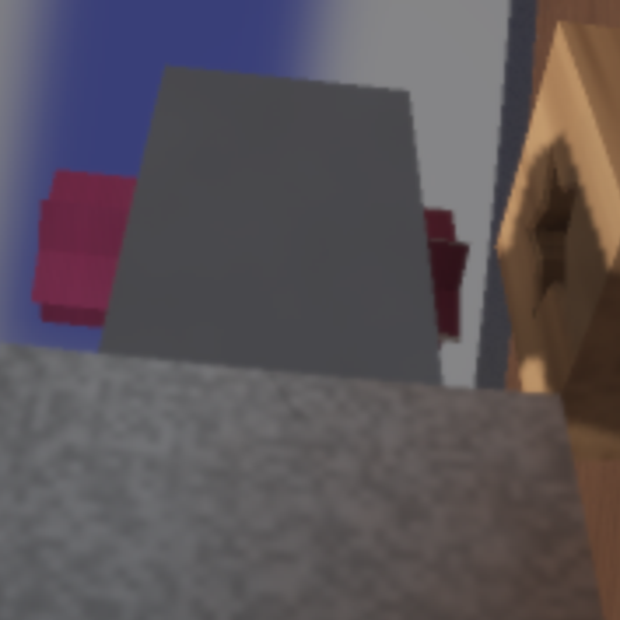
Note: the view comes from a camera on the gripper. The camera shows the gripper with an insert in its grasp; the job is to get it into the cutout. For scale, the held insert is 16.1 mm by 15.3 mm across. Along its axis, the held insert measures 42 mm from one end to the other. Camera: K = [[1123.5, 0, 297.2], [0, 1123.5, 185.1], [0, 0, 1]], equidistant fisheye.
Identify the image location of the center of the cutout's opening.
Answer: (550, 235)
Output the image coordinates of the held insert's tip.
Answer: (450, 287)
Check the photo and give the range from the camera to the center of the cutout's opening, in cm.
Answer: 12.2 cm
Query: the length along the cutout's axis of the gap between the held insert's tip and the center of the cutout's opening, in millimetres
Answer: 10.7
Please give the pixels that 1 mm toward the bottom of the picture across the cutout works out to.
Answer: 9.3
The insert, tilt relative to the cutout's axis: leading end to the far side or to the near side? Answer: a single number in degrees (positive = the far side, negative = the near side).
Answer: 2
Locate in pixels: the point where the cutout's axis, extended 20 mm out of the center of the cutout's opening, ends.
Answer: (366, 219)
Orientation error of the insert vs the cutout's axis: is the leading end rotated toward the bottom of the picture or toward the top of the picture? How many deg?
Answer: 1° down
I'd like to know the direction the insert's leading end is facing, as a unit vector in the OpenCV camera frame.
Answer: [0.99, 0.10, 0.09]
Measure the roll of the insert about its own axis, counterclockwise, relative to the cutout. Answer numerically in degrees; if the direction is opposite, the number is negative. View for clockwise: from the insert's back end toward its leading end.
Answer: 3
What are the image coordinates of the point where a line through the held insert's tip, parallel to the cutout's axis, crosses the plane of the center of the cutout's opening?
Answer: (547, 294)
